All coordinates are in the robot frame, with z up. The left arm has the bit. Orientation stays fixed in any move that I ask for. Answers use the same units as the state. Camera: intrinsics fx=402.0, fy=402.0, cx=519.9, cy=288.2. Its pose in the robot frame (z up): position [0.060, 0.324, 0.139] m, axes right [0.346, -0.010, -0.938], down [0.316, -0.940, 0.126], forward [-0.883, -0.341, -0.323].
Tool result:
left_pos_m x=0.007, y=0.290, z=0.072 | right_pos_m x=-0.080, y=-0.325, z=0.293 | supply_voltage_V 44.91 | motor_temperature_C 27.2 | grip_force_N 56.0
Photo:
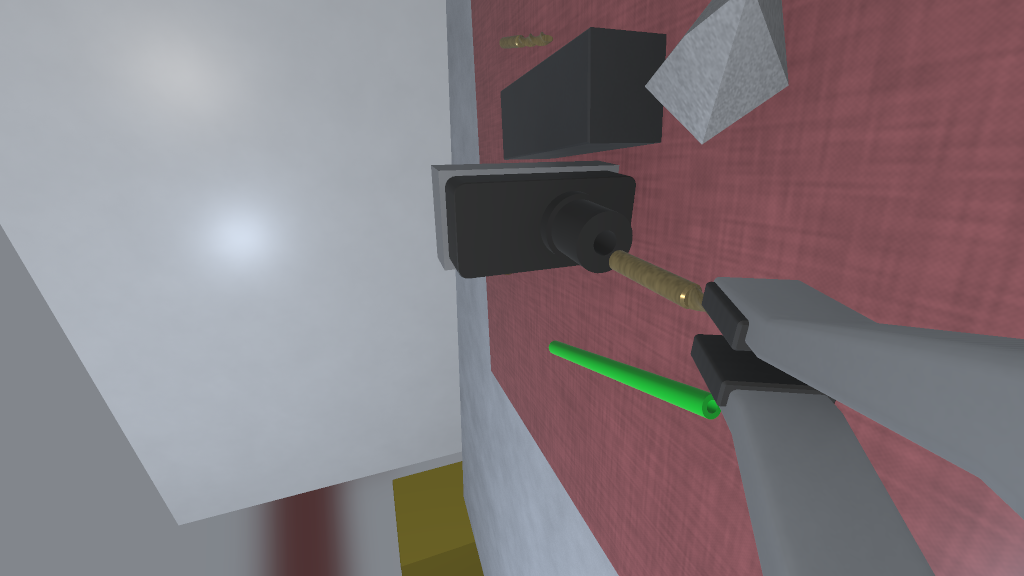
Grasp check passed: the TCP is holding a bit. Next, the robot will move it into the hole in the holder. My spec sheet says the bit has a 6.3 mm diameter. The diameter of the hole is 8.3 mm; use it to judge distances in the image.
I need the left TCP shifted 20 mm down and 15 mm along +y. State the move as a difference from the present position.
x=0.000, y=0.015, z=-0.020
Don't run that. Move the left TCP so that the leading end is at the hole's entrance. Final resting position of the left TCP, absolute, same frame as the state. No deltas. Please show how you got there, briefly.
Now at x=0.007, y=0.290, z=0.072
Move by x=-0.008, y=0.003, z=-0.001
x: 0.007 - 0.008 = -0.001
y: 0.290 + 0.003 = 0.293
z: 0.072 - 0.001 = 0.071
So: x=-0.001, y=0.293, z=0.071
